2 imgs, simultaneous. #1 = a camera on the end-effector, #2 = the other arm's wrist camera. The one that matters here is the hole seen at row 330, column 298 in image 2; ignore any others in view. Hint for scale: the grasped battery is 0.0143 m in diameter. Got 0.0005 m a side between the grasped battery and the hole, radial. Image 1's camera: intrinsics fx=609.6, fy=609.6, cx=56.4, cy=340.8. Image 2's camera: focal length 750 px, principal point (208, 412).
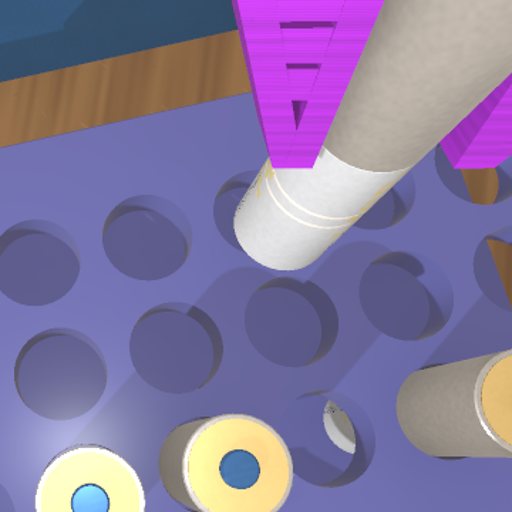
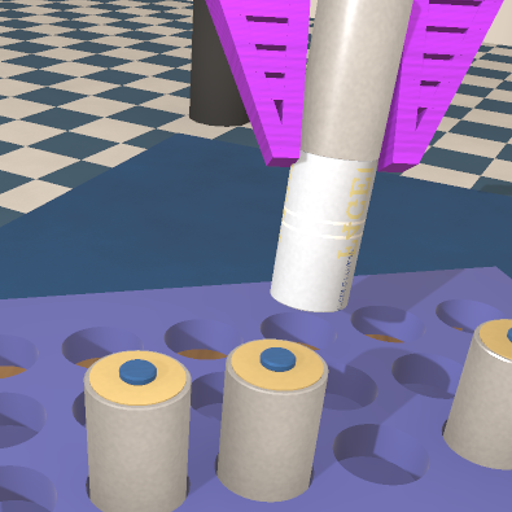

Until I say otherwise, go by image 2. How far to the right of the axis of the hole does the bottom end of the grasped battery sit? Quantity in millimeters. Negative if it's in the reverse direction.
1.0

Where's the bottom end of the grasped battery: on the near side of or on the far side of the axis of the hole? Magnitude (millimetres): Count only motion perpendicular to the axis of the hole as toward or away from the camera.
near side, 6.8 mm

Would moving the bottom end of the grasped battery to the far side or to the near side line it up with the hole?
far side

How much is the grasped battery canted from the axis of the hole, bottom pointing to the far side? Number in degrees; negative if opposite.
-8

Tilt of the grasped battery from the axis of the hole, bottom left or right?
left
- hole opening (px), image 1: (258, 212)
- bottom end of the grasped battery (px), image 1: (279, 228)
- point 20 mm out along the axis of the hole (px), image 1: (301, 156)
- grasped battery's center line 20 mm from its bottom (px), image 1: (343, 149)
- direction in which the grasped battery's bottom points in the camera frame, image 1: [-0.03, 0.29, 0.96]
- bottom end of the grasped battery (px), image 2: (308, 299)
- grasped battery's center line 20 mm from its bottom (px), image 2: (329, 189)
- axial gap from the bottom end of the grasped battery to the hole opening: 10.7 mm
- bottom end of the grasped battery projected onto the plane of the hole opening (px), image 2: (301, 348)
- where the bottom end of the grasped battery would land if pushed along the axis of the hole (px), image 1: (258, 250)
